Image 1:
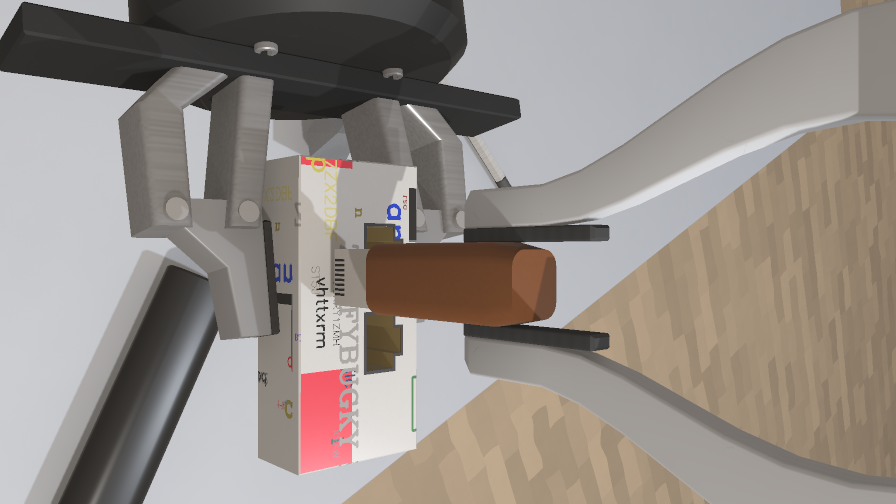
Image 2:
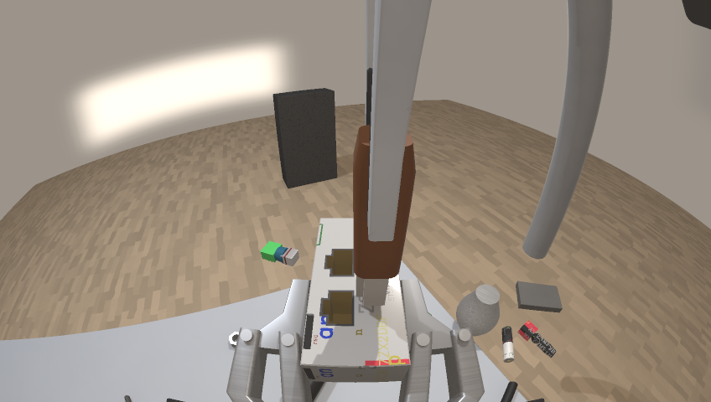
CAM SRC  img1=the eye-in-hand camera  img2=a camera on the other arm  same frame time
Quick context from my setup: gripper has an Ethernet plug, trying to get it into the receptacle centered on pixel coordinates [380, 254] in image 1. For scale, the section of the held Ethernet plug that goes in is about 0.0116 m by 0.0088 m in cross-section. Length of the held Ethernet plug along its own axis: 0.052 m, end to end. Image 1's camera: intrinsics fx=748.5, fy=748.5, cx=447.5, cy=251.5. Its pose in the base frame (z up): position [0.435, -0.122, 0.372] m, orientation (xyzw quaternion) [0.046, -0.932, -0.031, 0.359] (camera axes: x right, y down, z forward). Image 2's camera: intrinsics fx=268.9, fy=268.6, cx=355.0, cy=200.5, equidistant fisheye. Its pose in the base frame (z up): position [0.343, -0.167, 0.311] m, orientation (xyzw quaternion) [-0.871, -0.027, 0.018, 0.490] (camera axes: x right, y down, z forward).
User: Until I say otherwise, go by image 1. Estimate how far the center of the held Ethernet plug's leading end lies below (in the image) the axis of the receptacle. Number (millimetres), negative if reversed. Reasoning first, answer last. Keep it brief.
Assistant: Tip at [347, 276], receptacle at [380, 254]
Gap along the axis ≈ 2.7 mm
Pushed straight in, it lands at [340, 276]
Its miss has a component of 23.4 px down in the image
Scale that way ≈ 4.61 px/mm
Offset = 23.4 / 4.61 = 5.1 mm
Answer: 5.1

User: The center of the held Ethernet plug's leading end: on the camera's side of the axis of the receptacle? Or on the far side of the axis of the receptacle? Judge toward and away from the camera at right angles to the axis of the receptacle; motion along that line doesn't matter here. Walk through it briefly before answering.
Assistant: Image 1: tip at [347, 276], receptacle at [380, 254]
Image 2: tip at [373, 290], receptacle at [340, 307]
Let g be the gap along the axis, d the offset away from image 1's camera, and s the offset downward in image 1
s ≈ 5.1 mm
In image 1 it looks -6.8 mm out along the axis: 0.59 g + 0.8 d - 0.02 s = -6.8
In image 2 it looks 10.9 mm across the axis (right is positive): -0.99 d + 0.14 s = 10.9
Solving: g = 2.6 mm, d = -10.3 mm
Answer: camera's side
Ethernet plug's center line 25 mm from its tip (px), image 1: [423, 280]
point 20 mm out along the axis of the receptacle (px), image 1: [439, 254]
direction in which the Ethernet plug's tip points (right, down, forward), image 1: [-0.66, 0.00, 0.75]
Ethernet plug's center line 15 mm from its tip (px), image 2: [375, 261]
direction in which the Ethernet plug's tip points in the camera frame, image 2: [0.00, 0.80, 0.59]
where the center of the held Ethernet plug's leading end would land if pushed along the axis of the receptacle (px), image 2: [372, 295]

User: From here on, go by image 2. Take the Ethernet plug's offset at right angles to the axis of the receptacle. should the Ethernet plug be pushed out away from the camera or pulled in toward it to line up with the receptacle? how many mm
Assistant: pulled in toward the camera, 4.8 mm

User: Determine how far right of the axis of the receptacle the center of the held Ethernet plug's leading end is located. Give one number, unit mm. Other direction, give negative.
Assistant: 10.4

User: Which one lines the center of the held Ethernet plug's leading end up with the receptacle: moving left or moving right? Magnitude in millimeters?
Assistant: 10.4 mm left
